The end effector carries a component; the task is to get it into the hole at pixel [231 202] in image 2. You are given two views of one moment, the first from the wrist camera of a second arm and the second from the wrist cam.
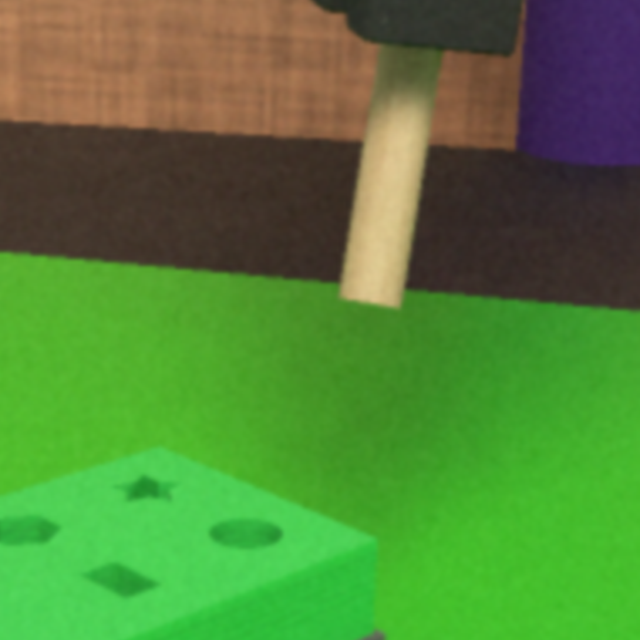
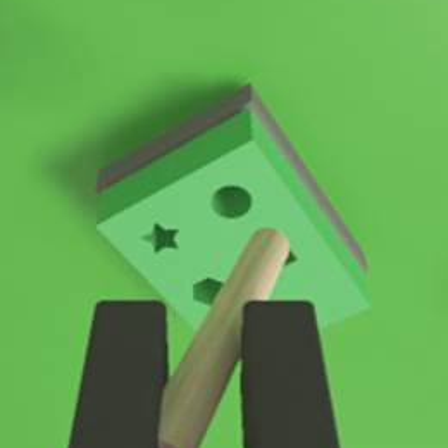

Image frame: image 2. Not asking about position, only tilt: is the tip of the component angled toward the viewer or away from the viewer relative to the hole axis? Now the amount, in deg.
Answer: 14 deg away

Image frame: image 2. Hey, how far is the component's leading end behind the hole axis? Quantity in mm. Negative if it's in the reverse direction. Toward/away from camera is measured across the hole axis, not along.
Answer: -14.3

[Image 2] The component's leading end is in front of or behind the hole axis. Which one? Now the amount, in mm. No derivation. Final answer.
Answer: 14.3 mm in front

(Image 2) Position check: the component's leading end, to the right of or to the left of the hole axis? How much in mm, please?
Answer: 7.5 mm right

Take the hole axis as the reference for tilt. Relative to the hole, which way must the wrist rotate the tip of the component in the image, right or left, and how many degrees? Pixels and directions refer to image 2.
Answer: Left, 16 degrees

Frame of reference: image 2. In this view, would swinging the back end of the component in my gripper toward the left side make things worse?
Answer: Yes
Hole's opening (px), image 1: (246, 533)
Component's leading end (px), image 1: (369, 303)
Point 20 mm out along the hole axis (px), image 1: (247, 398)
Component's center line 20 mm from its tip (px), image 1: (394, 150)
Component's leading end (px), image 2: (268, 245)
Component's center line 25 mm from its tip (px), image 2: (235, 310)
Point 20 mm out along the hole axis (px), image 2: (233, 254)
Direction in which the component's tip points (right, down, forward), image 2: [0.30, -0.48, 0.83]
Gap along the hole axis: 34.7 mm
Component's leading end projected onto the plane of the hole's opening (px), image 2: (259, 151)
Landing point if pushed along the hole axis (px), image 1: (359, 545)

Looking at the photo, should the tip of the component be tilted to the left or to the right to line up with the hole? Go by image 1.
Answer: To the right.
